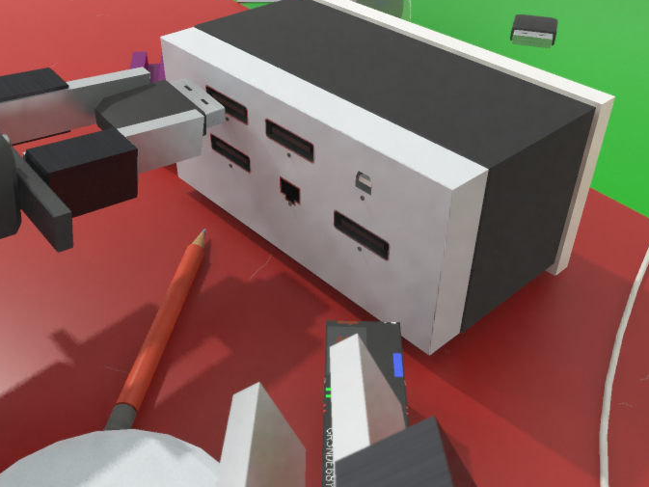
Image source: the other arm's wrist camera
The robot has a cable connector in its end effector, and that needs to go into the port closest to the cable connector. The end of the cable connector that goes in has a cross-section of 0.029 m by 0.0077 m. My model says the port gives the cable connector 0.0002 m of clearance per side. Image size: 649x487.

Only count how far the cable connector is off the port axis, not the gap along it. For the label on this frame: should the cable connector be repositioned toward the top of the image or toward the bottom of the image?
Bottom
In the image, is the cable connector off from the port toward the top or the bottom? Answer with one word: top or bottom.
top
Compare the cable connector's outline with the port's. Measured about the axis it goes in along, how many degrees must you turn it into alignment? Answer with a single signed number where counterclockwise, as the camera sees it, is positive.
+7 degrees
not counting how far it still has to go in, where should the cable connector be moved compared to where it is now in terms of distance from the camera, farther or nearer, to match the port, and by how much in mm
nearer, 2.5 mm
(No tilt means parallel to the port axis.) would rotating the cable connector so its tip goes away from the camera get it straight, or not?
yes
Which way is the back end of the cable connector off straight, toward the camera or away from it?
Away from the camera, by 2°.
